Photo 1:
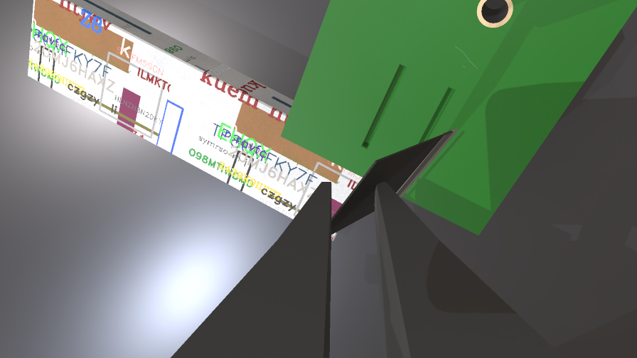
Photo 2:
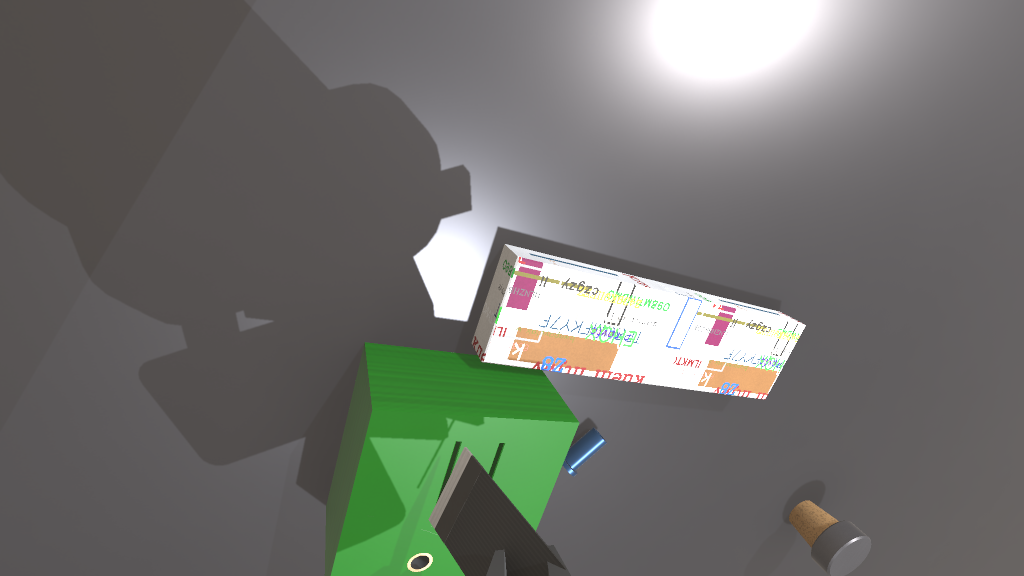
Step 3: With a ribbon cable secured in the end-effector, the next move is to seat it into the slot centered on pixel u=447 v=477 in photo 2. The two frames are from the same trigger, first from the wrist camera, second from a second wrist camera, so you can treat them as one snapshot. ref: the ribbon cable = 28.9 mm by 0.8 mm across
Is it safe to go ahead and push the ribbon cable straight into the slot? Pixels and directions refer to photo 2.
Not yet. Swing the ribbon cable's rear end 17° left and 10° to the near side, pivoting on its tip. Twist it 10° counterclockwise, as seen from its rear end. Move the ribbon cable 0.7 mm right and 7.2 mm to the far side. Then push it straight in.
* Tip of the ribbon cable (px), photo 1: [427, 164]
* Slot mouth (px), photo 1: [429, 130]
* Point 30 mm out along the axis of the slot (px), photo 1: [415, 169]
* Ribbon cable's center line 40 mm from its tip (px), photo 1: [358, 197]
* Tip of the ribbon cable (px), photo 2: [447, 483]
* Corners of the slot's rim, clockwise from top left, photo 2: [456, 441], [461, 442], [439, 510], [434, 510]
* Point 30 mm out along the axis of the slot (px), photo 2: [468, 550]
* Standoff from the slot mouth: 9.8 mm
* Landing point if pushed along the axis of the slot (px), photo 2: [441, 462]
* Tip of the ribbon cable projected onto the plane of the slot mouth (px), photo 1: [431, 152]

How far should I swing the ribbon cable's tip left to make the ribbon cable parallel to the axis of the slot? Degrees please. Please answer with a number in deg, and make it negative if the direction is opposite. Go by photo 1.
20

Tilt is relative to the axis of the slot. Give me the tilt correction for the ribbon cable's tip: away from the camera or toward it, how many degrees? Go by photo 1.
Toward the camera, 5°
